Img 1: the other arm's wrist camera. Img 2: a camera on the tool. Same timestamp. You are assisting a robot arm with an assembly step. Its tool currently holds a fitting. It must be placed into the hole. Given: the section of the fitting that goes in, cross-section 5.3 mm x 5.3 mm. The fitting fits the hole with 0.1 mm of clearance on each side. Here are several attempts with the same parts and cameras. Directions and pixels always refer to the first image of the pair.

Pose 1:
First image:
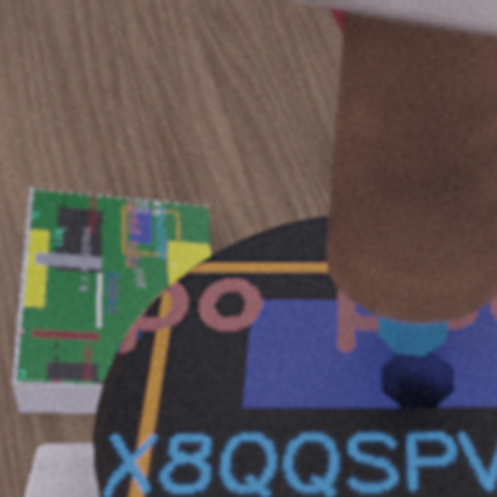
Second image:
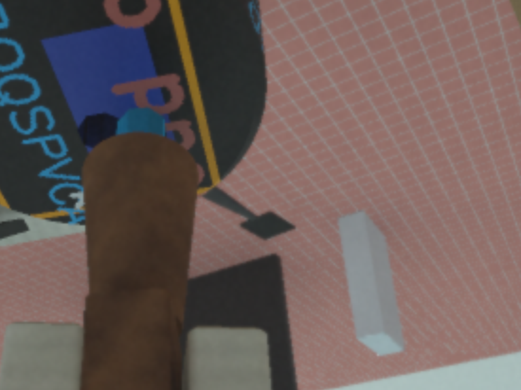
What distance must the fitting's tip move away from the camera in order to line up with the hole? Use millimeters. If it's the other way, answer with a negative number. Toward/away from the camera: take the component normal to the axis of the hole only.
-4.6
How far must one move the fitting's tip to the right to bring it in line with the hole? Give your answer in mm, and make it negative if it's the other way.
0.7
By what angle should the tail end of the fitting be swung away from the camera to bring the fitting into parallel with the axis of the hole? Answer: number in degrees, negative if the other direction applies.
0
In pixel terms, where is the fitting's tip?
[413, 329]
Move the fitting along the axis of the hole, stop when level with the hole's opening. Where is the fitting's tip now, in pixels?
[412, 330]
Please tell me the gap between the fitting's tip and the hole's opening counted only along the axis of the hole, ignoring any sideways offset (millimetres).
0.2

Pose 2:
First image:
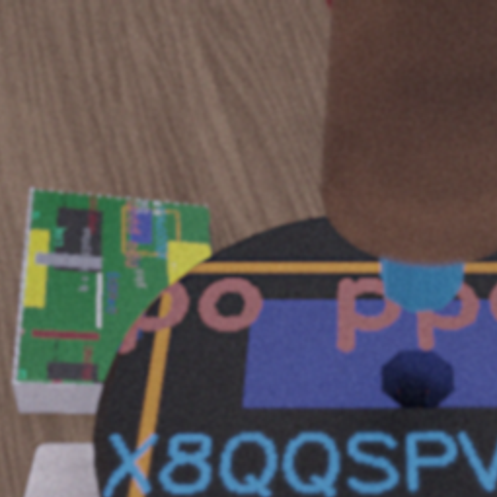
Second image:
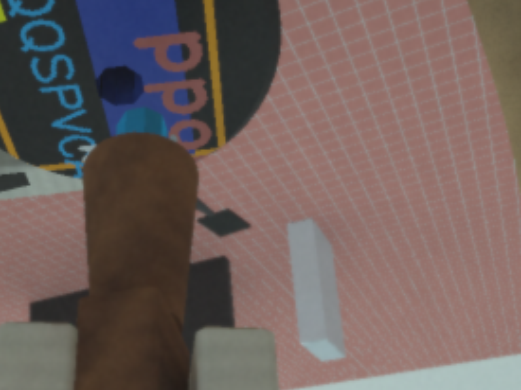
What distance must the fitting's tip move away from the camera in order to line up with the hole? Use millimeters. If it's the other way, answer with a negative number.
-2.8
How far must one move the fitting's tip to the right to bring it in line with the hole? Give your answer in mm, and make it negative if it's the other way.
0.4
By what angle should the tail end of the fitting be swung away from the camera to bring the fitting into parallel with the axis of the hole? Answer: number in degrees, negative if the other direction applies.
0
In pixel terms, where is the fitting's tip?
[420, 283]
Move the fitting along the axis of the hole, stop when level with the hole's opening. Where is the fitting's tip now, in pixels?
[415, 349]
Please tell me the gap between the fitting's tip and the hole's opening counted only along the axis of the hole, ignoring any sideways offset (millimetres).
7.3

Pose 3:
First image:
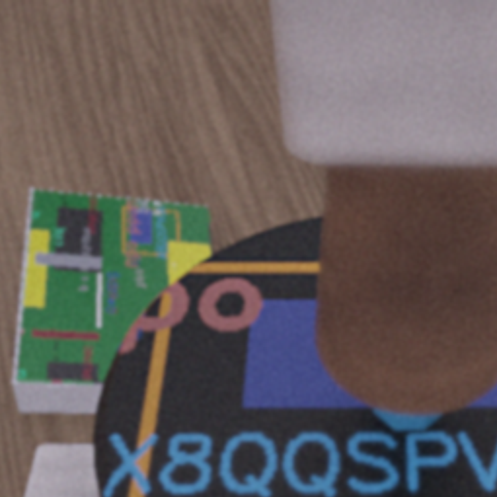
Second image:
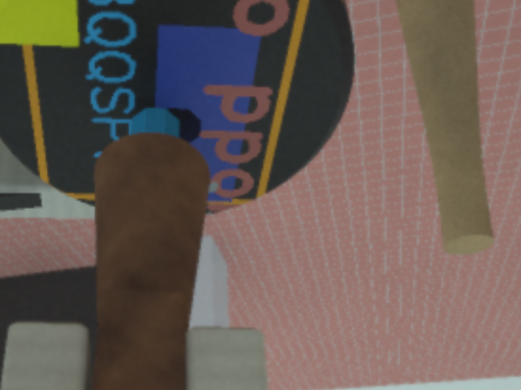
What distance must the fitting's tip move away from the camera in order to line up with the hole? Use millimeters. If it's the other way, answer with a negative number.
2.5
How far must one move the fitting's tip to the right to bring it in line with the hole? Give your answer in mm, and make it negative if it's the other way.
0.5
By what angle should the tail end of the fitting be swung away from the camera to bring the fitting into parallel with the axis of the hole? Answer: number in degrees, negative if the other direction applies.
2
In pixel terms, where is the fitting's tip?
[408, 400]
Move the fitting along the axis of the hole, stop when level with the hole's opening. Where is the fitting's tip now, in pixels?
[408, 405]
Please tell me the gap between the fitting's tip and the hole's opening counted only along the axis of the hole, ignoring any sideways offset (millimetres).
0.7

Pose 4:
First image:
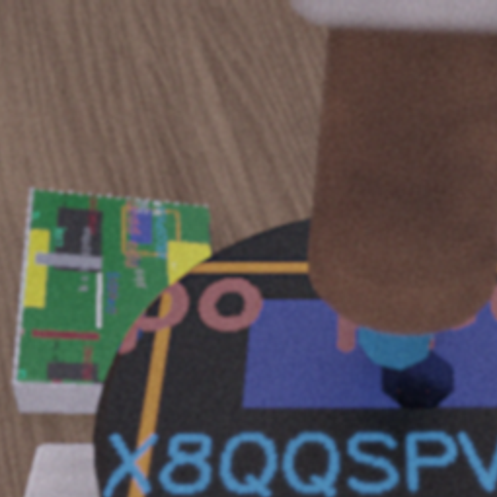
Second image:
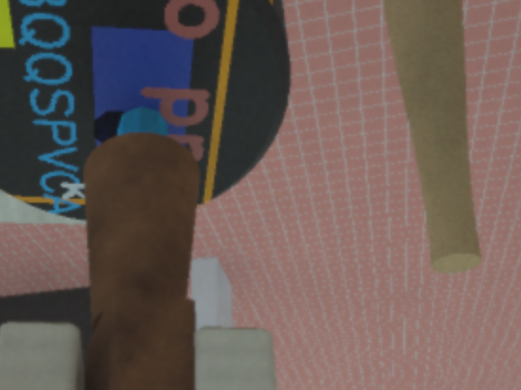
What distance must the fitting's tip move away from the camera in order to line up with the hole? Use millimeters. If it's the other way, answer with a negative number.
-2.8
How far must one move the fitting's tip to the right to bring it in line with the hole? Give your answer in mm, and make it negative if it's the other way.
1.9
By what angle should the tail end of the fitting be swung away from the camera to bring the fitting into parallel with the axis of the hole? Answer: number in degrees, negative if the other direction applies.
-1
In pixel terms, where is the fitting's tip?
[395, 341]
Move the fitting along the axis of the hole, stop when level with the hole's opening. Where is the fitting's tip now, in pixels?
[395, 348]
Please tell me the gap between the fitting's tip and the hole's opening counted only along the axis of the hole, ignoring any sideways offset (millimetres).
0.9
